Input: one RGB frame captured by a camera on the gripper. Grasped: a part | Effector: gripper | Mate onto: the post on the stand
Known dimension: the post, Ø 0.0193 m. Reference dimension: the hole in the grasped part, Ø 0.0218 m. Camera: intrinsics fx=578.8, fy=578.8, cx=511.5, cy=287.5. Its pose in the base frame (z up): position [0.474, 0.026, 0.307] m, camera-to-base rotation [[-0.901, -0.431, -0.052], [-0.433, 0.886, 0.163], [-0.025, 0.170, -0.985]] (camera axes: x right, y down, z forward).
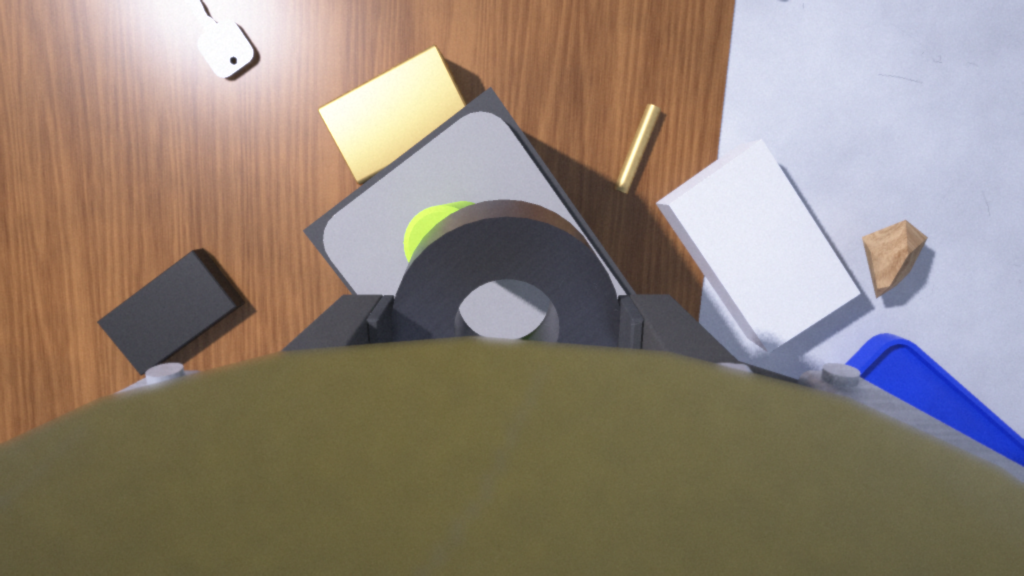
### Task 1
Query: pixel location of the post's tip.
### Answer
[441, 245]
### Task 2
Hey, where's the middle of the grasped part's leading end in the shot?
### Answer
[503, 298]
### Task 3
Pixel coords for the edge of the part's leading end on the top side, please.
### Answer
[504, 199]
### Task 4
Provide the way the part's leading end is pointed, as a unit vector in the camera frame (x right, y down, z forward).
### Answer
[-0.05, -0.33, 0.94]
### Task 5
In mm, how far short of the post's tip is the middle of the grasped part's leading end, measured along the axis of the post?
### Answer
Unclear from nearly end-on: about 0 to 12 mm. A look from the side would help.
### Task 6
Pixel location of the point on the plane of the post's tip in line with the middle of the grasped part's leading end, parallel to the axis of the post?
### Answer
[504, 293]
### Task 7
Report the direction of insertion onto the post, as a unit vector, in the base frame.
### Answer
[0.00, 0.00, -1.00]
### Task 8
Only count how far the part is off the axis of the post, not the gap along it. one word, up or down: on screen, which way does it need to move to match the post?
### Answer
up
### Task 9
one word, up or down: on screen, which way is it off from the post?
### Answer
down
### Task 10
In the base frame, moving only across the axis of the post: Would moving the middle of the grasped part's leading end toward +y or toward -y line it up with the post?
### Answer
-y
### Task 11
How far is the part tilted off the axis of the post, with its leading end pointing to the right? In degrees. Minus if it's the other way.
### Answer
-4
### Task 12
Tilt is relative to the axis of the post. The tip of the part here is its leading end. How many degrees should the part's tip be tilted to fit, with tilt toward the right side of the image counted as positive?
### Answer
4°
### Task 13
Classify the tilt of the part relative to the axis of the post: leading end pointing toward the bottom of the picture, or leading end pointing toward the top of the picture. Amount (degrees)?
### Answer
10 deg up
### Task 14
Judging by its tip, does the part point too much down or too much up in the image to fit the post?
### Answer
up
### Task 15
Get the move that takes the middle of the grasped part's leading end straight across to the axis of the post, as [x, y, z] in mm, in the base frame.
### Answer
[19.1, -4.0, 0.0]
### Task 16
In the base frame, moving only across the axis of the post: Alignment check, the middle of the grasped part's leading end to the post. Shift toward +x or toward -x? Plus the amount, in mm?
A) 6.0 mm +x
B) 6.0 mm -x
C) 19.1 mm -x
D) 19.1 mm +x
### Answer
D
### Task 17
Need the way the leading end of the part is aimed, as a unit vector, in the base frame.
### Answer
[0.14, -0.12, -0.98]
